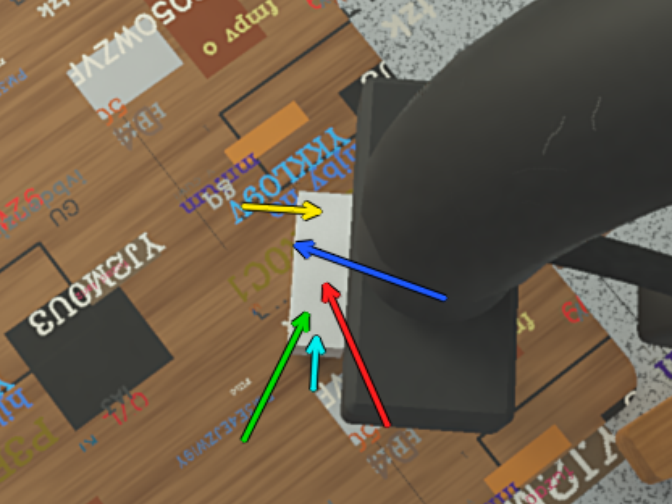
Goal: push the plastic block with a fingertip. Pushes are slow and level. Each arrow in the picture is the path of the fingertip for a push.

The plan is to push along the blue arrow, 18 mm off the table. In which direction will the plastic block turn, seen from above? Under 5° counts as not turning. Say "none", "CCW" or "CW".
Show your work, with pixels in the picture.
The push goes from (444, 298) to (297, 245).
In the picture, it goes mostly left.
The center of mass is at (320, 274).
The push's line passes above the center of mass.
Pushing left, above the center of mass, turns it counterclockwise.
Answer: CCW
